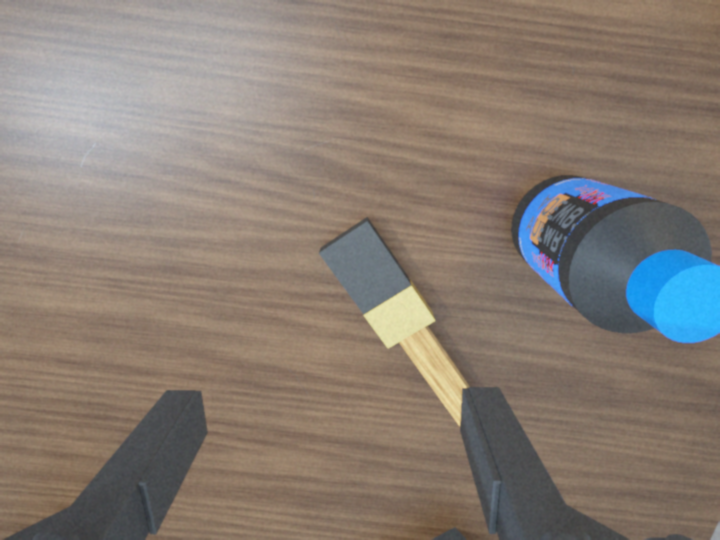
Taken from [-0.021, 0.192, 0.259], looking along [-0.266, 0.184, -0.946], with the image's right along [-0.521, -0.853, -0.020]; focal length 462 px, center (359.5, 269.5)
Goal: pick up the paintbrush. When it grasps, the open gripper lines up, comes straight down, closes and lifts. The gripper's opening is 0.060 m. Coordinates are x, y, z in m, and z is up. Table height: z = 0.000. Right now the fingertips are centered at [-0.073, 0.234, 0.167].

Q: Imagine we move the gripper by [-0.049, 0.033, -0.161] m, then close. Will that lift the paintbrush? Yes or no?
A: No

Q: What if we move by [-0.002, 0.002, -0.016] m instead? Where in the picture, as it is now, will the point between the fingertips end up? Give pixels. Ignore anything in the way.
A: [332, 383]

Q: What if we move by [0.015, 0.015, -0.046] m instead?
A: [278, 311]

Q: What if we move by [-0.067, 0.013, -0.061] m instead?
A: [407, 453]

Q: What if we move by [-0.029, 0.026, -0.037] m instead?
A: [321, 439]
